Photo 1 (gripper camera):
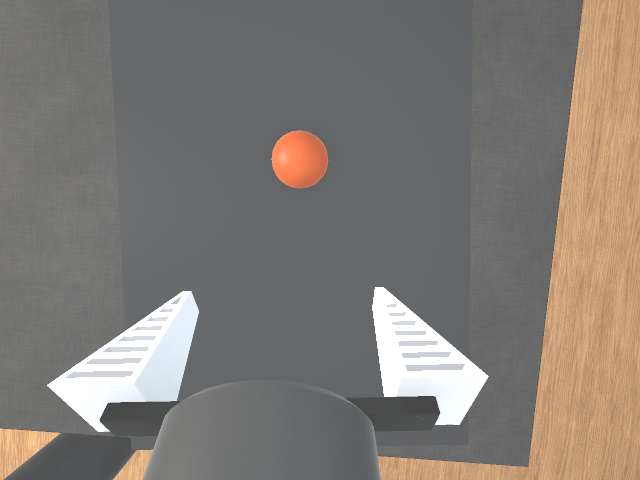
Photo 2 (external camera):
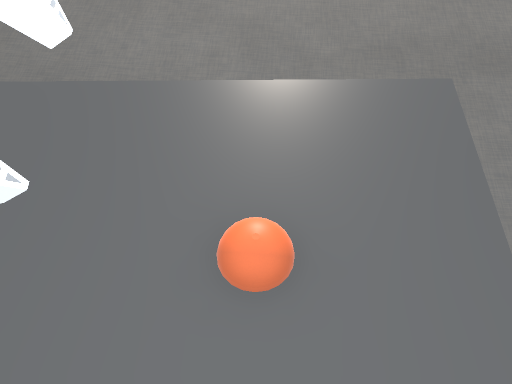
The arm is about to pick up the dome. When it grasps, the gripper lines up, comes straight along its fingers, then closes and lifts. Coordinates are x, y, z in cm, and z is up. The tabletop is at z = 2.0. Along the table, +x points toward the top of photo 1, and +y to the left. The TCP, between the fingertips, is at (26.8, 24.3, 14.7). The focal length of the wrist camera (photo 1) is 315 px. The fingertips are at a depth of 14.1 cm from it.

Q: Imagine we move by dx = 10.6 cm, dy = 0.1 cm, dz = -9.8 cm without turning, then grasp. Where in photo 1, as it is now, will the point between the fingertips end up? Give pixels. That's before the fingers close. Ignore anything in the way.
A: (297, 125)

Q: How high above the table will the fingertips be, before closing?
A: 2.9 cm

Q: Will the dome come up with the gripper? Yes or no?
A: No
